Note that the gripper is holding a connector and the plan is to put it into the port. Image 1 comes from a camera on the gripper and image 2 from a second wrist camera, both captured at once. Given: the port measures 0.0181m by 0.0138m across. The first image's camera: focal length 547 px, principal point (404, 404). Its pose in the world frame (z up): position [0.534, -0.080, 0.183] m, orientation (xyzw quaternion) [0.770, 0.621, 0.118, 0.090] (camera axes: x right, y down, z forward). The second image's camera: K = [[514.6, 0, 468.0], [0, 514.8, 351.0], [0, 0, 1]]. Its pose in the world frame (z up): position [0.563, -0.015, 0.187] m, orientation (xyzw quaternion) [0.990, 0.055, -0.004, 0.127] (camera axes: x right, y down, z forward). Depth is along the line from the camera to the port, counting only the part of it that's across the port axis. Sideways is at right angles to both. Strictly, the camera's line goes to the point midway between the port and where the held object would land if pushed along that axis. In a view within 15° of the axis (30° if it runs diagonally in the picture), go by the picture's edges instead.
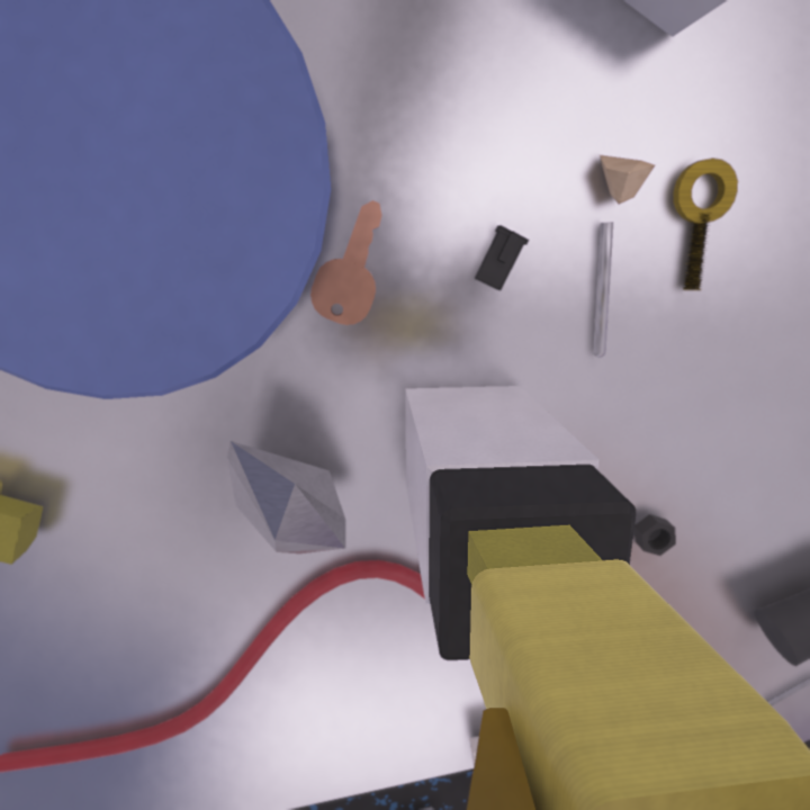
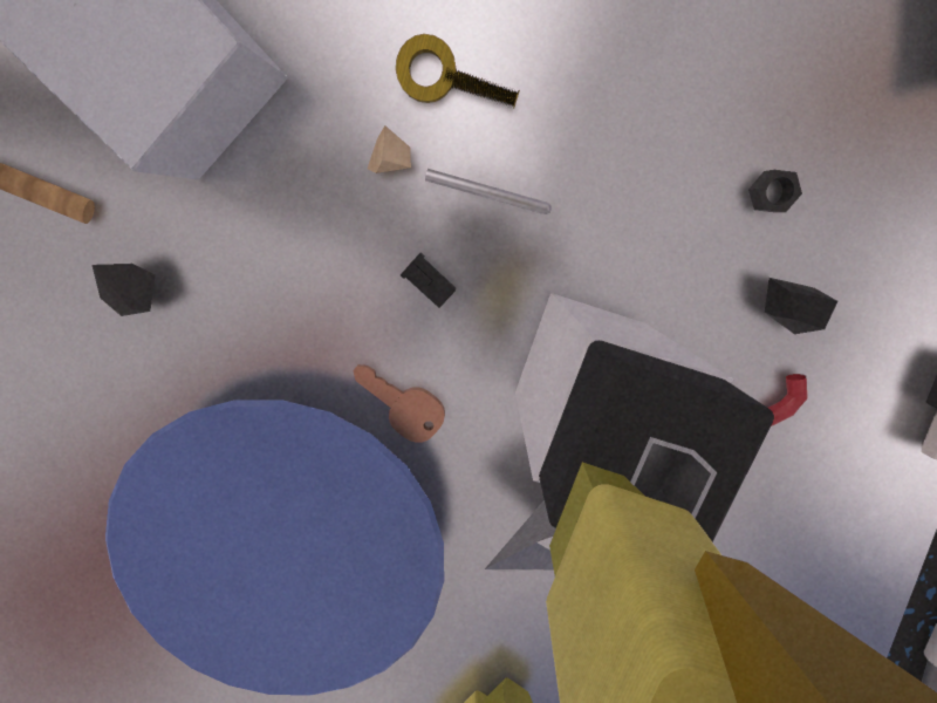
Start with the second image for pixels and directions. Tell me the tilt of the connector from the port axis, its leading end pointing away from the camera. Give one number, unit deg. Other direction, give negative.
4.3

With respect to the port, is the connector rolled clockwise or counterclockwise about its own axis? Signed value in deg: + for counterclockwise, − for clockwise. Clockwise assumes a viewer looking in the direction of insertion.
-0.3

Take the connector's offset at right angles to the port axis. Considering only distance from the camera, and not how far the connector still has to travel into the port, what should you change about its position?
Move it farther from the camera

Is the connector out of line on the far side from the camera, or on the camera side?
On the camera side, 8.4 mm.
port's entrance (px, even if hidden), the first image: (521, 601)
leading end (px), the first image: (517, 563)
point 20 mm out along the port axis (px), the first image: (554, 677)
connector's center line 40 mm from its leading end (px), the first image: (640, 760)
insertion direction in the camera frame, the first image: [-0.07, -0.28, 0.96]
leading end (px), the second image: (599, 515)
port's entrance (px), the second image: (667, 490)
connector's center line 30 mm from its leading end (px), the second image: (644, 630)
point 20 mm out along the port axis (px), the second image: (709, 551)
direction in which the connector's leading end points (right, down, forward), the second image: [0.06, -0.19, 0.98]
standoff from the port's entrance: 10.1 mm
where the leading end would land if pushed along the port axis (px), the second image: (588, 487)
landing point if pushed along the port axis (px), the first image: (503, 533)

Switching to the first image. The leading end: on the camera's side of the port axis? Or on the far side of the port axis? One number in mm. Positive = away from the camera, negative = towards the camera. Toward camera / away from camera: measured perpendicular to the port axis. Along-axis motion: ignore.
-16.0
